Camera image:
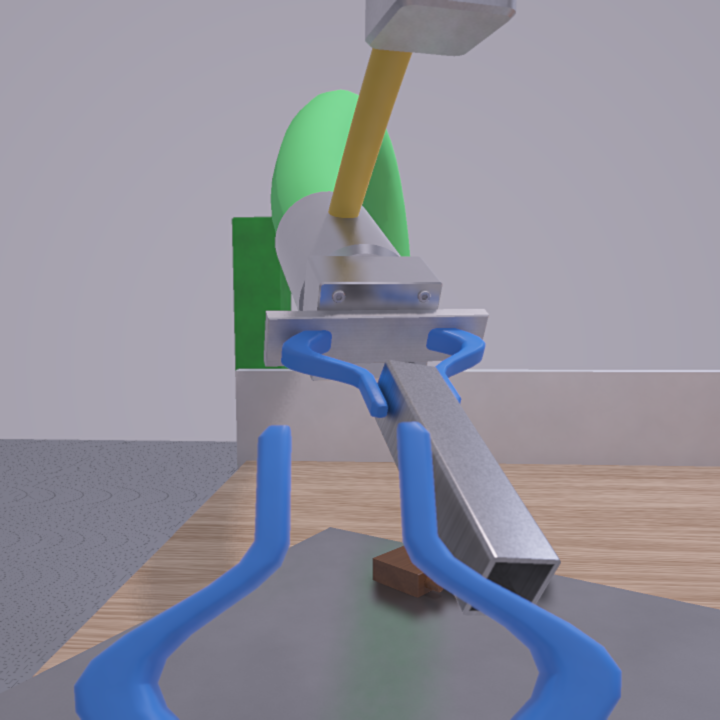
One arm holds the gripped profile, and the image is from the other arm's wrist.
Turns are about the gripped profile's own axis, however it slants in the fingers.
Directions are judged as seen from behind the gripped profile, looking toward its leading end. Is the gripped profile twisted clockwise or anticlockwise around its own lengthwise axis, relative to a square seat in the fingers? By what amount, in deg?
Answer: 11° anticlockwise
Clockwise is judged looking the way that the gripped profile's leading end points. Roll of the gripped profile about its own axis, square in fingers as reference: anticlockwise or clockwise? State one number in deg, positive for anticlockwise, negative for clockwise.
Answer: 11
